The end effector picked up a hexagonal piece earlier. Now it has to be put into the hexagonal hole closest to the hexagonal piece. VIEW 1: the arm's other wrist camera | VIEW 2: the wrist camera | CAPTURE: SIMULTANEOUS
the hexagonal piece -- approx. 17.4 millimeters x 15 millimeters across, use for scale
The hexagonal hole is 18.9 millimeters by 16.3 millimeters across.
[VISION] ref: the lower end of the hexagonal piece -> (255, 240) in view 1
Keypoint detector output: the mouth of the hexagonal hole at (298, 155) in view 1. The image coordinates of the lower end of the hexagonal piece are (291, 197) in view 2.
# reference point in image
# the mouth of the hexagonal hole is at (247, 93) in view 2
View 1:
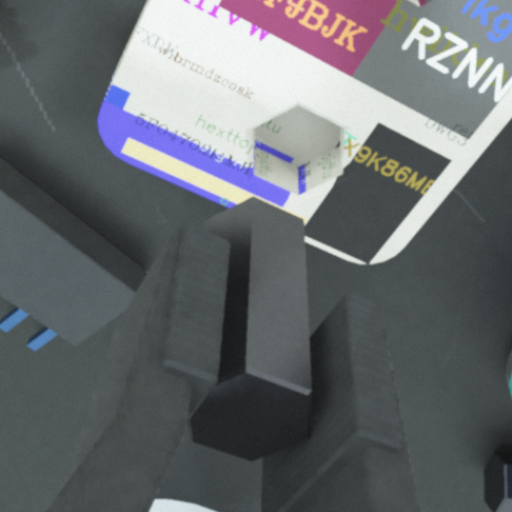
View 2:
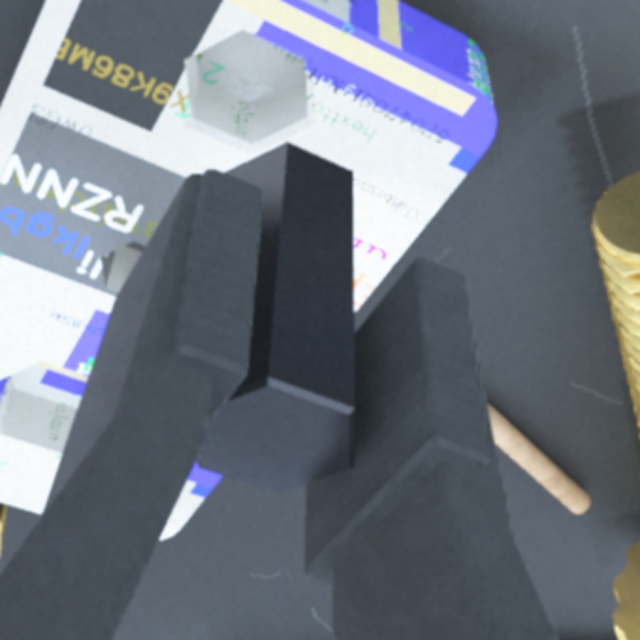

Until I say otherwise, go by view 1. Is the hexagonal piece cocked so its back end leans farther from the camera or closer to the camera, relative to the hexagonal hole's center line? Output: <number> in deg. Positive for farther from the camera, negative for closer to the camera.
-0.6

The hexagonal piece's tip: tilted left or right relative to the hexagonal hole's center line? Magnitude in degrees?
Left, 0.3 degrees

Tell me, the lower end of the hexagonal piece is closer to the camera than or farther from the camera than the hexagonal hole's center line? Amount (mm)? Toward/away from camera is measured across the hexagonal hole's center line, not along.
Farther, 1.1 mm

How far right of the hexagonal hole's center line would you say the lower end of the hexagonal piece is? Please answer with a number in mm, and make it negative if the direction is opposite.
-7.0

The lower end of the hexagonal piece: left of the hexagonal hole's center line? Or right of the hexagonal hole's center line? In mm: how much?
Left, 7.0 mm
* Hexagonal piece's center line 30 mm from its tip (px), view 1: (250, 385)
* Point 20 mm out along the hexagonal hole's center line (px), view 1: (300, 221)
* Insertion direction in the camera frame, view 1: [-0.02, -0.63, 0.78]
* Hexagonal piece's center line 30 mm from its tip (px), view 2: (276, 396)
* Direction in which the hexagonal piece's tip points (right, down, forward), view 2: [0.00, -0.65, 0.76]
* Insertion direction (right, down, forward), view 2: [-0.01, -0.64, 0.77]
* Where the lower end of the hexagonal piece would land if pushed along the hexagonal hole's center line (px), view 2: (298, 87)
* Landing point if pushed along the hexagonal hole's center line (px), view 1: (259, 159)

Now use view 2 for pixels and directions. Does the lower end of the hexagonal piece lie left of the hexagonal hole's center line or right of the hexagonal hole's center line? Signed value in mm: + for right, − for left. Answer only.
6.8

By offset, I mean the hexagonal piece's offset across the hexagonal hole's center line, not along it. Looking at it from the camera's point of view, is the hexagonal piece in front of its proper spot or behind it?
front

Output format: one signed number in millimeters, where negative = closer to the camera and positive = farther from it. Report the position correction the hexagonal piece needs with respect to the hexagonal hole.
1.8
